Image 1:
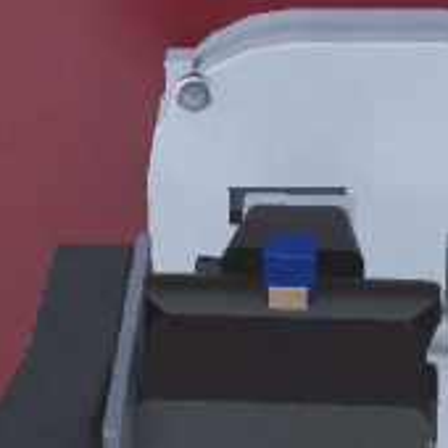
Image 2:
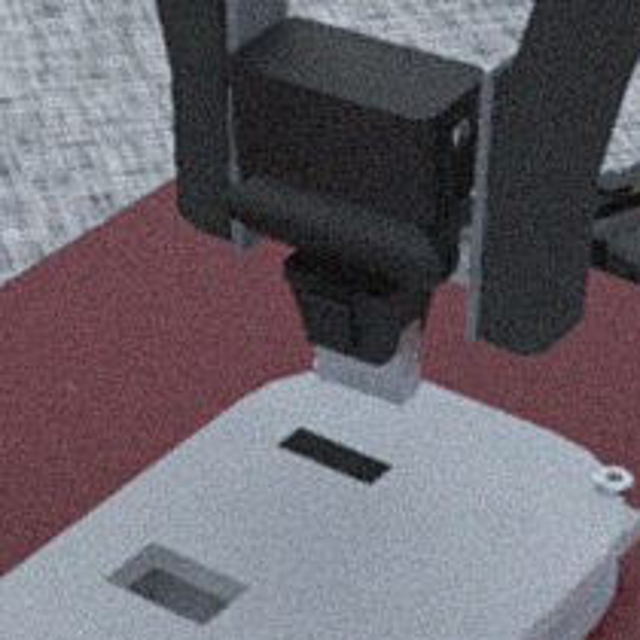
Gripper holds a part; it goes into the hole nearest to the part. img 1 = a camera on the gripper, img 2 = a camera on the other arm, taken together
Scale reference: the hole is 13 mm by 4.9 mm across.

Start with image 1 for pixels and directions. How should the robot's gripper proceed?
Swing the part's rear end 3° to the right and 4° toward the viewer, pivoting on its tip. Shift the part 1.4 mm to the left and 4.2 mm away from the viewer. Then push it straight in.
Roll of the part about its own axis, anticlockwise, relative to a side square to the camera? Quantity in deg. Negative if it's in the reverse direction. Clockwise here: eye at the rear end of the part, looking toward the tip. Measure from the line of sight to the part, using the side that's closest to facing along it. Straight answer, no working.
4
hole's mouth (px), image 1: (287, 206)
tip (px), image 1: (300, 207)
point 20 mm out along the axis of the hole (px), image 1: (286, 308)
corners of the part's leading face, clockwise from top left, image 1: (248, 193), (352, 195), (352, 222), (248, 219)
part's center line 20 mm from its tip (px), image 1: (290, 329)
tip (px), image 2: (368, 384)
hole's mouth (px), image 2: (334, 455)
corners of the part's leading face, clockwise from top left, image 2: (319, 377), (336, 362), (417, 392), (401, 406)
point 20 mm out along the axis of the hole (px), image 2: (340, 298)
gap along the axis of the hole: 7.8 mm
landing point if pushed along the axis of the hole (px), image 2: (365, 443)
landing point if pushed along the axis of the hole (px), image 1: (300, 172)
